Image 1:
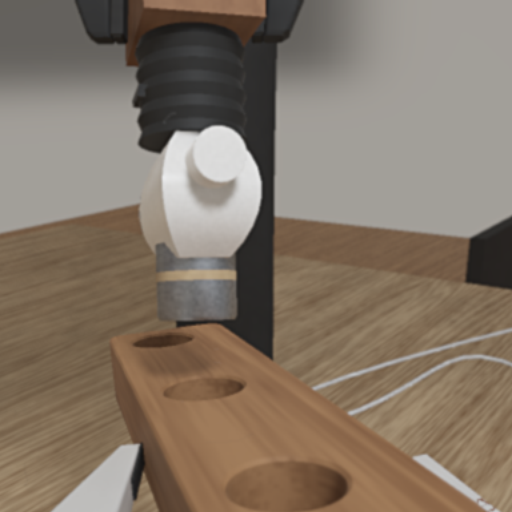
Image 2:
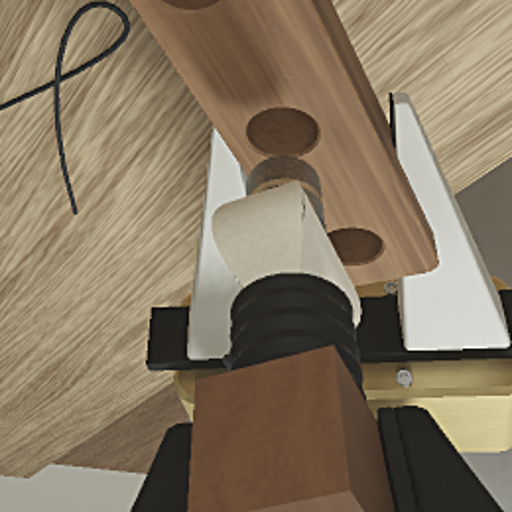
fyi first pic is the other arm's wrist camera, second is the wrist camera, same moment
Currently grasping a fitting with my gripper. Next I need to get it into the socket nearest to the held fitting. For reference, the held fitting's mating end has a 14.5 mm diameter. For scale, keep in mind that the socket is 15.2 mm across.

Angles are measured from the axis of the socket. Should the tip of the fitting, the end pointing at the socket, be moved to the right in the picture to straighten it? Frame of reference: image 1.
Yes

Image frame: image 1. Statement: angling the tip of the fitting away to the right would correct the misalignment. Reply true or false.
true

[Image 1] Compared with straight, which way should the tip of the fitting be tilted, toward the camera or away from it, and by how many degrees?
Away from the camera, 10°

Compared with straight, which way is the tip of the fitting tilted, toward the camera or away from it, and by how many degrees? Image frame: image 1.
Toward the camera, 10°

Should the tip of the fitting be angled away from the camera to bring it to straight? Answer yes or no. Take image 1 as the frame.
yes
